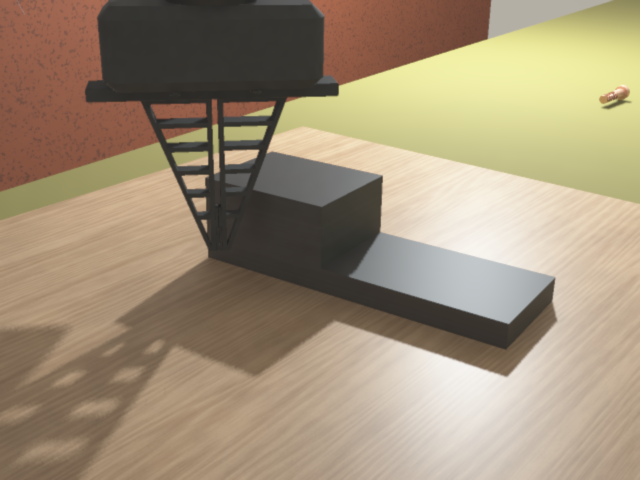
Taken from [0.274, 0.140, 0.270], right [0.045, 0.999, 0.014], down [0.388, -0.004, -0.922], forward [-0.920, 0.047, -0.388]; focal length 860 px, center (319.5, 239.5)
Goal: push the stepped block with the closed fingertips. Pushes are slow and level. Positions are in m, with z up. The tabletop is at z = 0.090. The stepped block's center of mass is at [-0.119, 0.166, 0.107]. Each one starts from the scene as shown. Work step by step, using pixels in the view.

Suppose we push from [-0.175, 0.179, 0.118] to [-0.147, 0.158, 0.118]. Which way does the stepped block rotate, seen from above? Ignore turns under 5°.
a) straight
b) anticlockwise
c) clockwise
Center of mass: [331, 234]
Path: [350, 177] to [313, 195]
Looking along the push, its line passes 0.023 m right of the center of mass.
Pushing on the right turns it counterclockwise.
Answer: b

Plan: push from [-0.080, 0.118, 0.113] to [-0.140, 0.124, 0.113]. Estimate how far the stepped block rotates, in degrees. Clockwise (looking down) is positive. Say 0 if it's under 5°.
Center of mass: [331, 234]
Path: [231, 257] to [247, 209]
Looking along the push, its line passes 0.044 m left of the center of mass.
Pushing on the left turns it clockwise.
Answer: 21

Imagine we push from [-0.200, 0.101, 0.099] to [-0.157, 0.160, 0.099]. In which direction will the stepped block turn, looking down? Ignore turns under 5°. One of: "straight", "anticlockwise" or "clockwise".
Center of mass: [331, 234]
Path: [213, 195] to [316, 222]
Looking along the push, its line passes 0.027 m left of the center of mass.
Pushing on the left turns it clockwise.
Answer: clockwise

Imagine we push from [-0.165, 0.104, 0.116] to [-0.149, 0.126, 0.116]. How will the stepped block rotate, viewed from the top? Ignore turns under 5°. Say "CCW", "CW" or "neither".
Center of mass: [331, 234]
Path: [212, 186] to [252, 197]
The line of the push goes through the center of mass.
That leaves almost no lever to turn it.
Answer: neither
